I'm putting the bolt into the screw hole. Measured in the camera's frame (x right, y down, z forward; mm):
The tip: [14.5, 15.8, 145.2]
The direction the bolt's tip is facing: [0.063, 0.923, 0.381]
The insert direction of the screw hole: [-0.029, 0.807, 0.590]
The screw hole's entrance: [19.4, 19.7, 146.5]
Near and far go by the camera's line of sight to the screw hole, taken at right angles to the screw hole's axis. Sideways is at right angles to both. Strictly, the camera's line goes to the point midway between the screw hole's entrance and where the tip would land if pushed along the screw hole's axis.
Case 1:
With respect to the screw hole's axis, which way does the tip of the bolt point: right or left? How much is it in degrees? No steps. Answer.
7.6° right
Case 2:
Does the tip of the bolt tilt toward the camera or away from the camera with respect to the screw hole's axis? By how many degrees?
12.7° toward
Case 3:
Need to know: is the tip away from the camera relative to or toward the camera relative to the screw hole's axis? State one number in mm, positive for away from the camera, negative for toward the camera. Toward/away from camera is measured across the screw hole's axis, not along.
0.3
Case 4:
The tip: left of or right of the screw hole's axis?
left
